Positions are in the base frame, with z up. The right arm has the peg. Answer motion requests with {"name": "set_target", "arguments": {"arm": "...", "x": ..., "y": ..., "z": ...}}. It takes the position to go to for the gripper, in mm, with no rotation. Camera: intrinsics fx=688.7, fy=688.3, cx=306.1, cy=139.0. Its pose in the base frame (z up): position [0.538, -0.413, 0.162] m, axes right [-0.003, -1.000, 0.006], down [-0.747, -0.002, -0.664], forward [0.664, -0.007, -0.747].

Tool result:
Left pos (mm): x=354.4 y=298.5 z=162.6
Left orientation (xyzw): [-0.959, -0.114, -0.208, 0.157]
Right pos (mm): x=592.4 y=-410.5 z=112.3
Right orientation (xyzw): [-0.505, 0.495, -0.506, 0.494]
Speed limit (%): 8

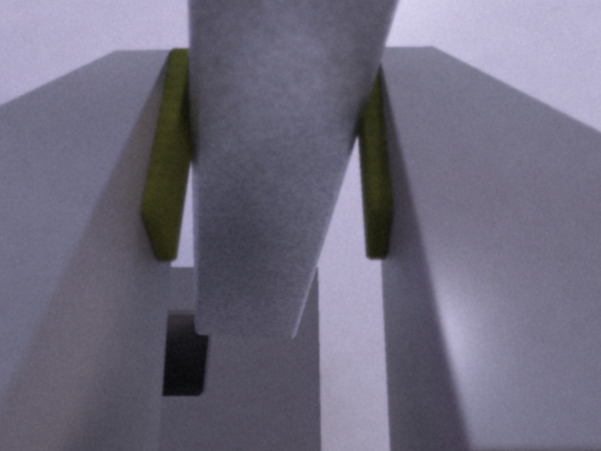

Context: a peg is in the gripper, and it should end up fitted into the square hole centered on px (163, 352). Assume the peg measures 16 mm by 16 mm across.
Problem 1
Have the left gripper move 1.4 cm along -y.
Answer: {"name": "set_target", "arguments": {"arm": "left", "x": 354.4, "y": 284.5, "z": 162.6}}

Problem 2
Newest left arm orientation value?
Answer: [-0.959, -0.114, -0.208, 0.157]

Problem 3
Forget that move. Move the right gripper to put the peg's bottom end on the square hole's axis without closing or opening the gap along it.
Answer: {"name": "set_target", "arguments": {"arm": "right", "x": 592.2, "y": -393.2, "z": 112.3}}
